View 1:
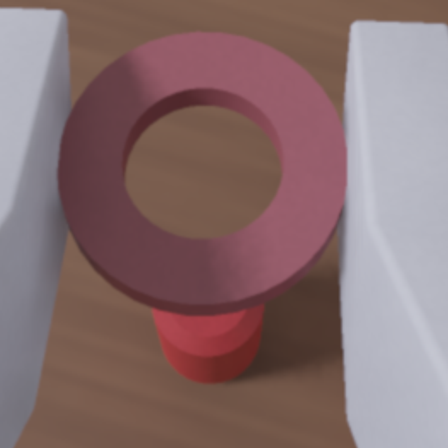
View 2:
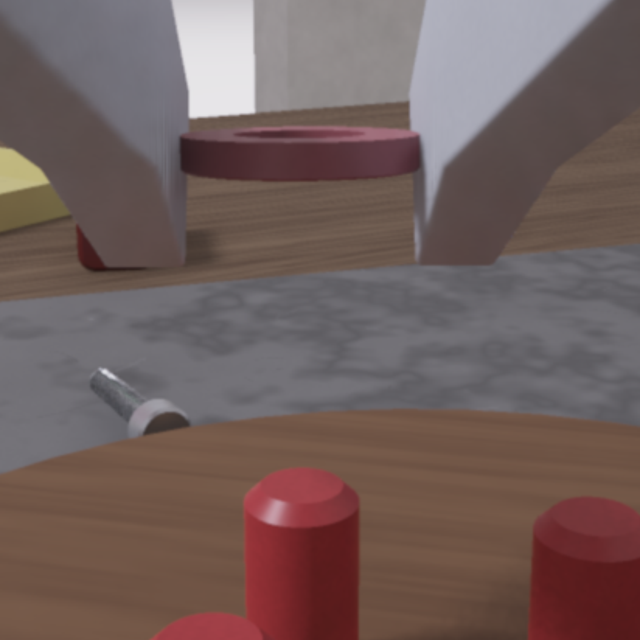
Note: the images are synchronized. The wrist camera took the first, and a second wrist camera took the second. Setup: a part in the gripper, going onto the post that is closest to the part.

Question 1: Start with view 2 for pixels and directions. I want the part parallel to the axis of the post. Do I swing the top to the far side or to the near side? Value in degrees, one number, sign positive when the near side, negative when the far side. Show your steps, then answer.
Lower end at (300, 169)
10 mm back along its center line: (299, 81)
If it were straight, that would be at (299, 82)
The difference has a component of 1.0 px to the far side
At about 1.03 px/mm, that's 1.0 / 1.03 = 1.0 mm
Its top leans asin(1.0 / 10) = 6° that way, so its lower end points to the near side
Final answer: 6
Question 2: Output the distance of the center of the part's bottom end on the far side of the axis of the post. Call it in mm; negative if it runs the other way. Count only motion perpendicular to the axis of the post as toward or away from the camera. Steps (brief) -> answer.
Lower end at (300, 169), post at (301, 485)
Gap along the axis ≈ 37.7 mm
Pushed straight on, it lands at (301, 472)
Its miss has a component of 13.0 px to the far side
Scale that way ≈ 3.54 px/mm
Offset = 13.0 / 3.54 = 3.7 mm
Final answer: 3.7
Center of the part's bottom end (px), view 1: (203, 177)
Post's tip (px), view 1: (207, 295)
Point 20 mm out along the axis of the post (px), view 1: (205, 257)
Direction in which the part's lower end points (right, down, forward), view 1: [-0.01, 0.47, 0.88]
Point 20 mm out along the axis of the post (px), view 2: (301, 325)
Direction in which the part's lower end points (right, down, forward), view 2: [0.01, 0.99, 0.16]
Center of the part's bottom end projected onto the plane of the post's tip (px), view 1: (209, 265)
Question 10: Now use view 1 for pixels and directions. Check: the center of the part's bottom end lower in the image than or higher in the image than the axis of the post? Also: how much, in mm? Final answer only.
3.7 mm higher
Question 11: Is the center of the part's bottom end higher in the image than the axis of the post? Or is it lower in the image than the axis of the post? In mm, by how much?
3.7 mm higher
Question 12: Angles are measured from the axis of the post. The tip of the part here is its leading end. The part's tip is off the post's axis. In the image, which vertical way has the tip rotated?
Down
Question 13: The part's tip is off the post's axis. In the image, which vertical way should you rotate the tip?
Up
